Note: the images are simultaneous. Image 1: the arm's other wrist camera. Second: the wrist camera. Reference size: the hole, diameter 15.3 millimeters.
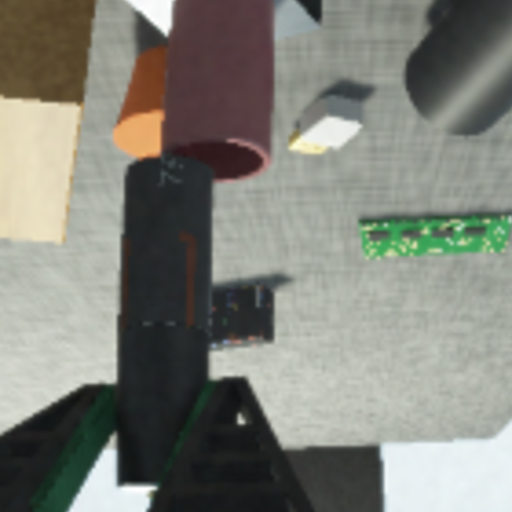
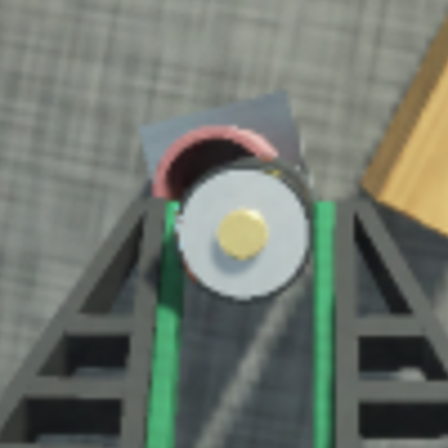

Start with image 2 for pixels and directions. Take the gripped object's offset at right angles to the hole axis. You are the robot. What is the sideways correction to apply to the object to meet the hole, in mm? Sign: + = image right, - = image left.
-7.1 mm

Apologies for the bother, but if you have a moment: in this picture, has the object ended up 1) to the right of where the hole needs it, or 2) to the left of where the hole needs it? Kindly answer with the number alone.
1

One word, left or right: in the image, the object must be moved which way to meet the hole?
left

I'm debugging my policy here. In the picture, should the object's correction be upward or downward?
Upward
